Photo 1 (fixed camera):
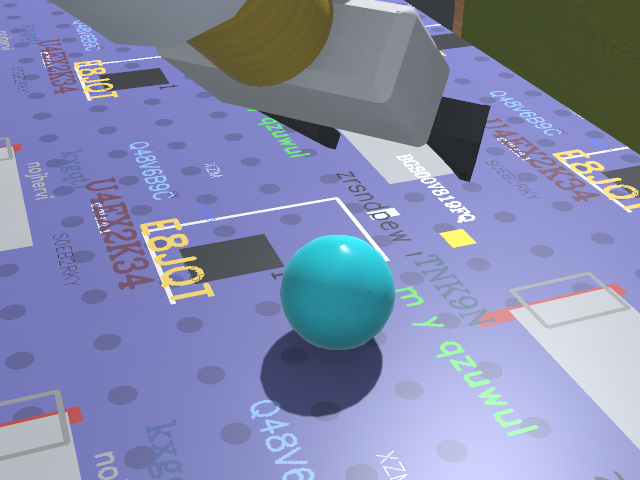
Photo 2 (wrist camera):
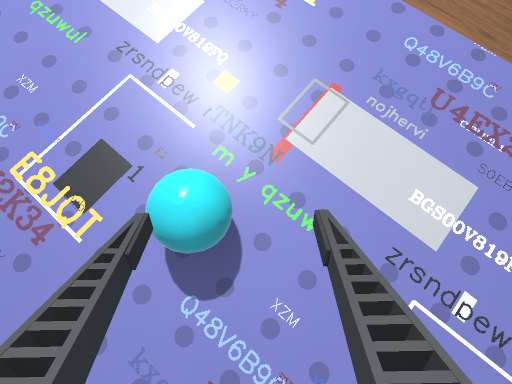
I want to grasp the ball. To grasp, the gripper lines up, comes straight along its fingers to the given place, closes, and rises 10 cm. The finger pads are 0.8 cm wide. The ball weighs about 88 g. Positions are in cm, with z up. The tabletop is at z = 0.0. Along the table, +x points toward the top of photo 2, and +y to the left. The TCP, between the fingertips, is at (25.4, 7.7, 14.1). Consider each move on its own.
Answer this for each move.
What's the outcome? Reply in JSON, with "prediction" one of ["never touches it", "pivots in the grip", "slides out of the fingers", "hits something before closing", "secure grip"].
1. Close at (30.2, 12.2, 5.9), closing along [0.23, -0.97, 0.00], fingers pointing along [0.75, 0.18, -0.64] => {"prediction": "slides out of the fingers"}
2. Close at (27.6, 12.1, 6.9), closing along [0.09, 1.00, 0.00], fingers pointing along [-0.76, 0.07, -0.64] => {"prediction": "never touches it"}
